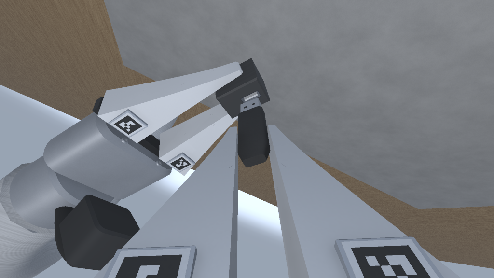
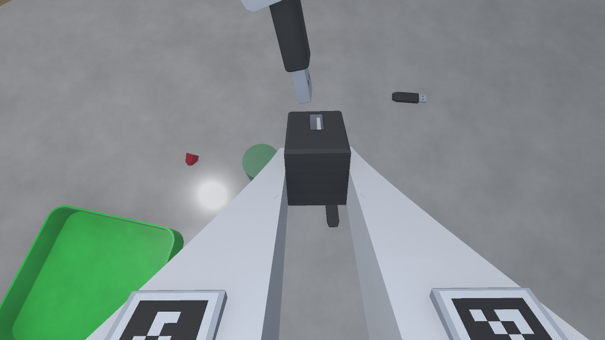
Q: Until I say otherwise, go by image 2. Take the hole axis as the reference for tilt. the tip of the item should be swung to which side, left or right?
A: left
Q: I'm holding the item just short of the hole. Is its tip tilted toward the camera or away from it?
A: Away from the camera.
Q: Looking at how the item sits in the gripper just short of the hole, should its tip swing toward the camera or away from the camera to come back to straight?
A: Its tip should swing 2° toward the camera.
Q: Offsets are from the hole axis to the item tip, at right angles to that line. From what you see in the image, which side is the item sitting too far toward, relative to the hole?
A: The left
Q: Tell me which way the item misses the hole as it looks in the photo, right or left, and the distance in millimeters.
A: Left, 3.9 millimeters
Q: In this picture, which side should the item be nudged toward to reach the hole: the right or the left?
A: It should be nudged toward the right.
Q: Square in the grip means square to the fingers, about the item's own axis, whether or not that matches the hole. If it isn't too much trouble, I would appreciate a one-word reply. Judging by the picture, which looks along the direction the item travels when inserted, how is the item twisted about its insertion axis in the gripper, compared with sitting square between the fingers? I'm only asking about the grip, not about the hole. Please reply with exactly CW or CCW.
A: CCW
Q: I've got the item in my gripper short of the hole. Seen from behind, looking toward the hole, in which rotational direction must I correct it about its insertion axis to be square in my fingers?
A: Clockwise
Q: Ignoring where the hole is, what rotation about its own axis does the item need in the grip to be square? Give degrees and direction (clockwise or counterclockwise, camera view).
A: 22° clockwise
